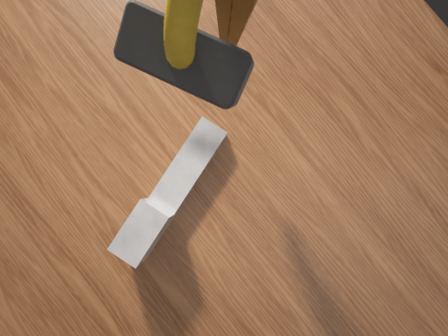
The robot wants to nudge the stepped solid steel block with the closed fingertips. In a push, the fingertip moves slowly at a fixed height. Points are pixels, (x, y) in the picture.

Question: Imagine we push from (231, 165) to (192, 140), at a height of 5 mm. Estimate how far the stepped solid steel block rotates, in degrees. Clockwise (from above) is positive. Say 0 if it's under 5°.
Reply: -19
